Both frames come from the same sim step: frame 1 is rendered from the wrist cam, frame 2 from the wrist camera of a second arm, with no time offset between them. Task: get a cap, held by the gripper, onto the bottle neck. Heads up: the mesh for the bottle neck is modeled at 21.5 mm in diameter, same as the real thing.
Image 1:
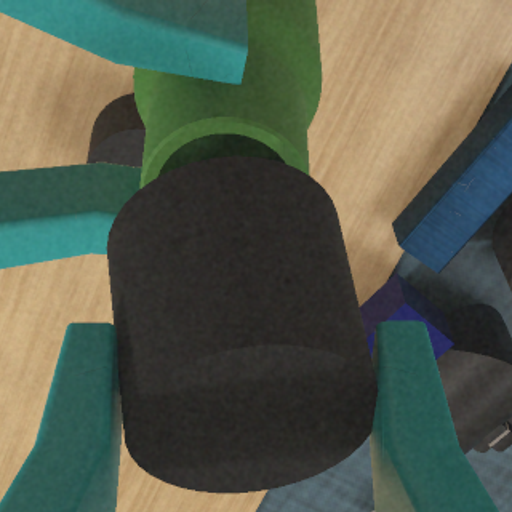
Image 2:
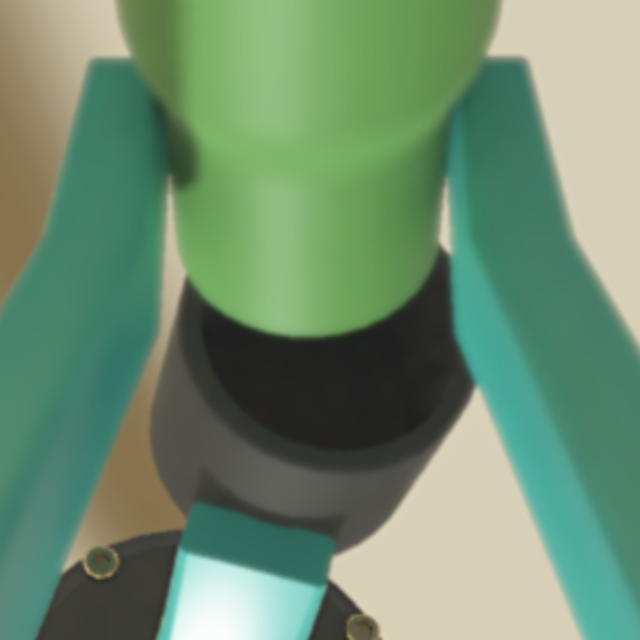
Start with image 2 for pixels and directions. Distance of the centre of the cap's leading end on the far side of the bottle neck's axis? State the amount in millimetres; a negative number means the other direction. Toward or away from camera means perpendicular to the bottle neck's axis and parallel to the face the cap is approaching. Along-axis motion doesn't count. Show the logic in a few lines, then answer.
Image 2: leading end at [332, 326], bottle neck at [307, 229]
Image 1: leading end at [223, 242], bottle neck at [224, 195]
Let g be the gap along the axis, d the offset away from image 2's camera, and s the offset to the right in image 2
s ≈ 2.3 mm
In image 2 it looks 8.4 mm out along the axis: 0.61 g - 0.79 d + 0.01 s = 8.4
In image 1 it looks -0.1 mm across the axis (right is positive): 0.99 d + 0.15 s = -0.1
Solving: g = 13.2 mm, d = -0.4 mm
=> -0.4

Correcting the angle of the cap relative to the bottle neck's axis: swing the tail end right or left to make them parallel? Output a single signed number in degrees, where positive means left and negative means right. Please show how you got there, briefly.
Leading end at [332, 326]
20 mm back along its center line: [294, 410]
If it were straight, that would be at [329, 443]
The difference has a component of 36.0 px left
At about 10.34 px/mm, that's 36.0 / 10.34 = 3.5 mm
Its tail end leans asin(3.5 / 20) = 10° that way, so its leading end points right
=> -10

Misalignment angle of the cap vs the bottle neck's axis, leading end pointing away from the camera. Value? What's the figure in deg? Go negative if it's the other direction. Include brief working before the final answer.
Leading end at [332, 326]
20 mm back along its center line: [294, 410]
If it were straight, that would be at [329, 443]
The difference has a component of 29.3 px away from the camera
At about 8.84 px/mm, that's 29.3 / 8.84 = 3.3 mm
Its tail end leans asin(3.3 / 20) = 9° that way, so its leading end points toward the camera
=> -9
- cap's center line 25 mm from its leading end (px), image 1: [251, 418]
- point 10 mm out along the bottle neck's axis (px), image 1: [223, 243]
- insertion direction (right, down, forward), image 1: [0.03, -0.73, 0.68]
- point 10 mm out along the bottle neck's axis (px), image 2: [307, 300]
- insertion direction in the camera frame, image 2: [-0.02, -0.59, -0.80]
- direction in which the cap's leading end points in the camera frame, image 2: [0.15, -0.44, -0.89]
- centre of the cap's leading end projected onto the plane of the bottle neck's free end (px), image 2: [335, 234]
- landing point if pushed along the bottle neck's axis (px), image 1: [224, 179]
